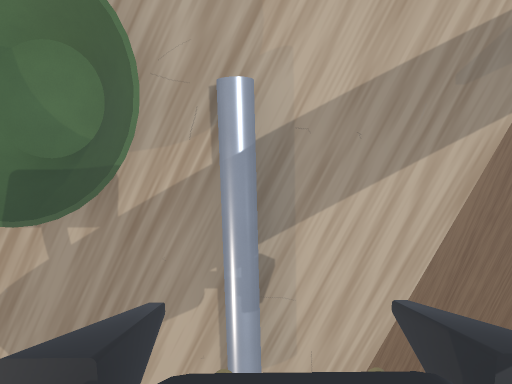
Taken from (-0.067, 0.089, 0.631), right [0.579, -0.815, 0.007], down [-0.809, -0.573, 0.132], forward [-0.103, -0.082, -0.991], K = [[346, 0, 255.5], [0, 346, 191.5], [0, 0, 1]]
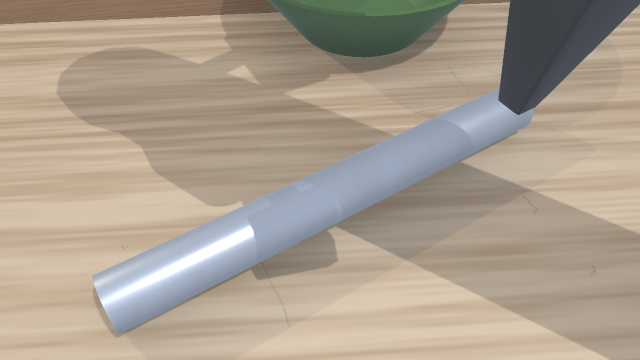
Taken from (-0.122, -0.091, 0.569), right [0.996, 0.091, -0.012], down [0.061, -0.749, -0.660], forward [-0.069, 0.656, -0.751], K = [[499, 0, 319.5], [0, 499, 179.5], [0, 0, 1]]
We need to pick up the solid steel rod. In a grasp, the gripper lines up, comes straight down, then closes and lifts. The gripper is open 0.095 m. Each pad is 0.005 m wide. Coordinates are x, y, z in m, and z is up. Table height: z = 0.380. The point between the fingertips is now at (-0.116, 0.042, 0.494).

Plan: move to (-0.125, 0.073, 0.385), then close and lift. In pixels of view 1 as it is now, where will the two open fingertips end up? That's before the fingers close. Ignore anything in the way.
(160, 225) and (291, 224)

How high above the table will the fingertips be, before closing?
0.005 m

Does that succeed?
Yes.

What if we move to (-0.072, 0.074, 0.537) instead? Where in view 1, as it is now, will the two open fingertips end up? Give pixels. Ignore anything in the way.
(117, 192) and (460, 190)

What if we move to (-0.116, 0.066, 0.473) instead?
(132, 259) and (334, 257)

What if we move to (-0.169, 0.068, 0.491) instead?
(48, 366) and (266, 364)
